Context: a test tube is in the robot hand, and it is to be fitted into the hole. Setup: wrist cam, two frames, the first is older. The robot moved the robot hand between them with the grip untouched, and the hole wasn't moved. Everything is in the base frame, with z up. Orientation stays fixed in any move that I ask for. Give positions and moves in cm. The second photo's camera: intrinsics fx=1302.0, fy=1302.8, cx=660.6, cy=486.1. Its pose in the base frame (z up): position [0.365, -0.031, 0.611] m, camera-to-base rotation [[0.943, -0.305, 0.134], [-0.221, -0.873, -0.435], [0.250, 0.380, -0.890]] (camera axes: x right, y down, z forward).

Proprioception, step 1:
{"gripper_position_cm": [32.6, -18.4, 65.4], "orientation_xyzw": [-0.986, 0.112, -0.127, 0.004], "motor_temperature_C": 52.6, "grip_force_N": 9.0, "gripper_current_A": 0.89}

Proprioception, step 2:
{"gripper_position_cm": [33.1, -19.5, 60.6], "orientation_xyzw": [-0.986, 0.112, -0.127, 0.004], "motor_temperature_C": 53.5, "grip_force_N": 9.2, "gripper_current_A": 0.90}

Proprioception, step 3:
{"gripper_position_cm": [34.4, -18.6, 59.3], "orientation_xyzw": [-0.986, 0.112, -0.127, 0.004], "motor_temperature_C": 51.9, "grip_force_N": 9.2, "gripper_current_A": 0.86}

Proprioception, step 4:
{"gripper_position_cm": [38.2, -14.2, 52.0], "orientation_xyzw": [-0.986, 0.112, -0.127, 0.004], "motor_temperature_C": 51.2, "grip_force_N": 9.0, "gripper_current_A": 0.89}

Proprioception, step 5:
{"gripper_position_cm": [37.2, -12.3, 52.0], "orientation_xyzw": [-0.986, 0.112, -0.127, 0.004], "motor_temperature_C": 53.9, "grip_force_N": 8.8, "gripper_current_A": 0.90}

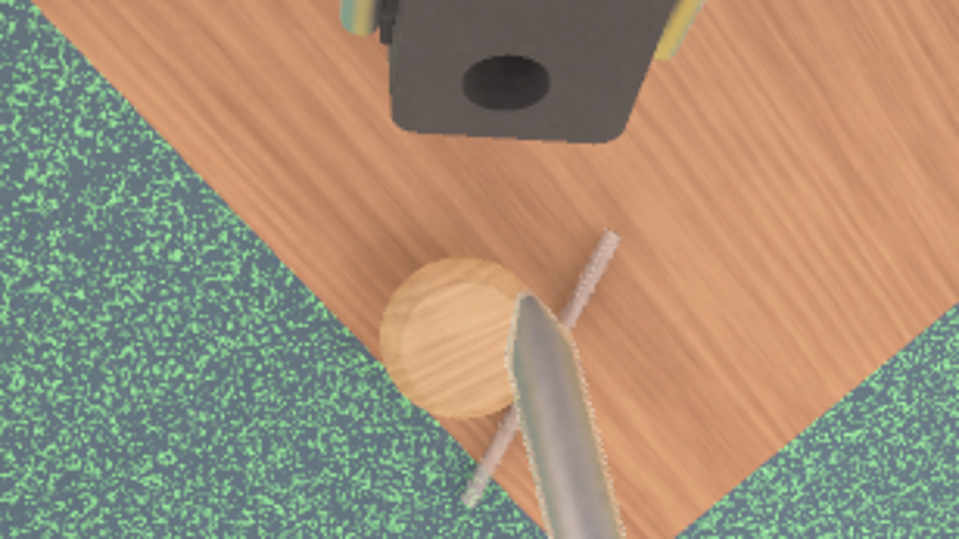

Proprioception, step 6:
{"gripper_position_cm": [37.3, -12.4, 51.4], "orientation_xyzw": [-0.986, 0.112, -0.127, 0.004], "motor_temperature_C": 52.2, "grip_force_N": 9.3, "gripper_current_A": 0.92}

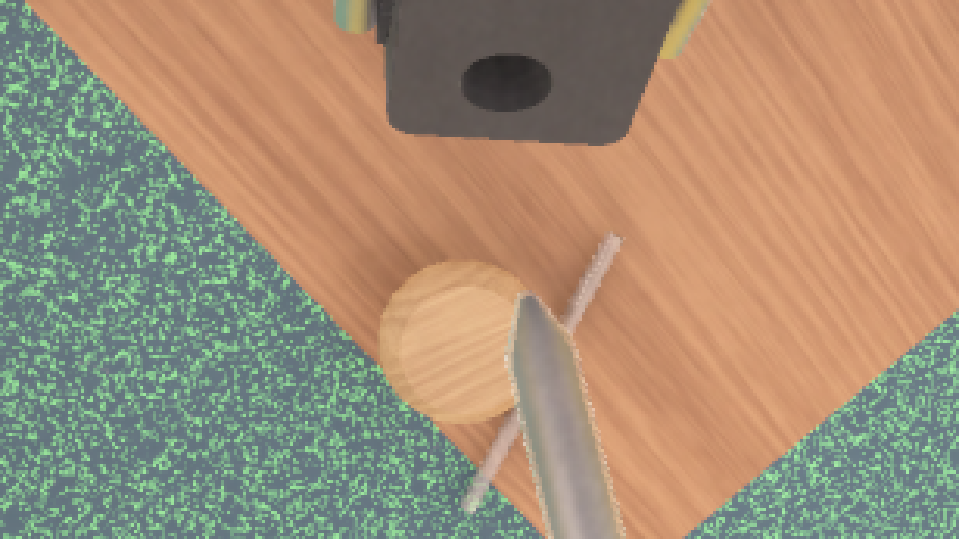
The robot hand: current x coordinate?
37.3 cm

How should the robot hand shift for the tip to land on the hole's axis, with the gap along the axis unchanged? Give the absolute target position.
[37.3, -12.1, 51.7]

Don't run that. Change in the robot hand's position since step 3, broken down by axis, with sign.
[2.9, 6.2, -7.9]
